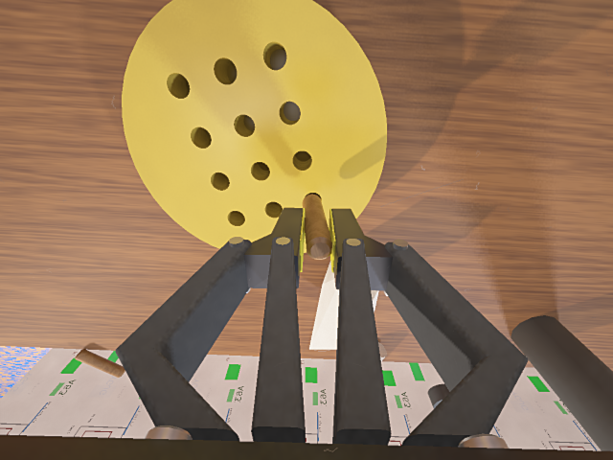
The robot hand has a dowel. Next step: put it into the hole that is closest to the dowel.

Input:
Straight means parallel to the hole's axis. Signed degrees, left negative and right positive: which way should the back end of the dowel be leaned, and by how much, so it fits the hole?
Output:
-4°
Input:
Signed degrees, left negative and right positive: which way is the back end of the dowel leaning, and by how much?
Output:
+4°
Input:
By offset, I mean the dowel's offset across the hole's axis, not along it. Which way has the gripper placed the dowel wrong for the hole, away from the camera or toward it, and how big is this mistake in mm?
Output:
Toward the camera, 4 mm.
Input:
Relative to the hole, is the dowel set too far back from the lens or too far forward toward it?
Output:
Too far forward toward the lens, 4 mm.
